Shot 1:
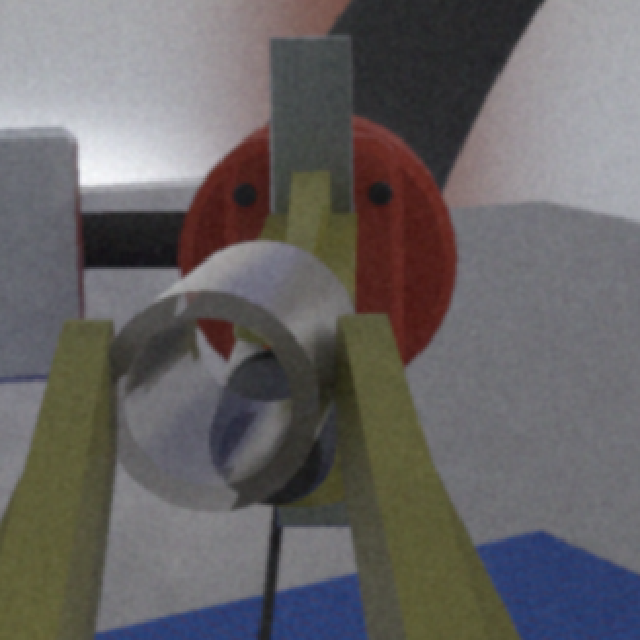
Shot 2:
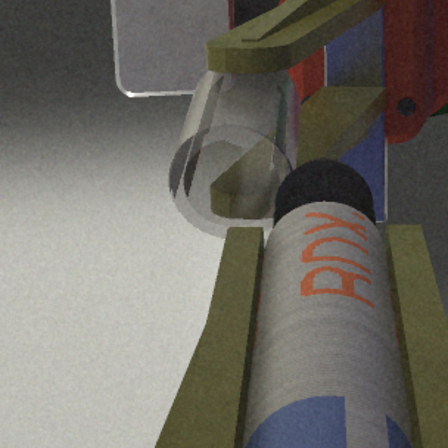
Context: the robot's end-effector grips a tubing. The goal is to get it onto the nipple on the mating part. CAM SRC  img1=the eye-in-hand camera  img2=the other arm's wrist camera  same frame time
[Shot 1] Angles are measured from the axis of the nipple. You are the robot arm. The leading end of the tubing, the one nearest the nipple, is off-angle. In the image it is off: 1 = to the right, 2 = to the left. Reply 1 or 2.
1

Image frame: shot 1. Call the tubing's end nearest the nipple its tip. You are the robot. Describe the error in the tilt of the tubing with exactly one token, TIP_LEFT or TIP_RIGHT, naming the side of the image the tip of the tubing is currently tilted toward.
TIP_RIGHT

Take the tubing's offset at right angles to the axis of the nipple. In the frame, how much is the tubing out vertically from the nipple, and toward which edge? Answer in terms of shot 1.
14.8 mm, toward the top edge

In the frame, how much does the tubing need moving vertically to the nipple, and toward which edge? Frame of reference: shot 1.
14.8 mm, toward the bottom edge

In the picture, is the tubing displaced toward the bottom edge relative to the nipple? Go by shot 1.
No
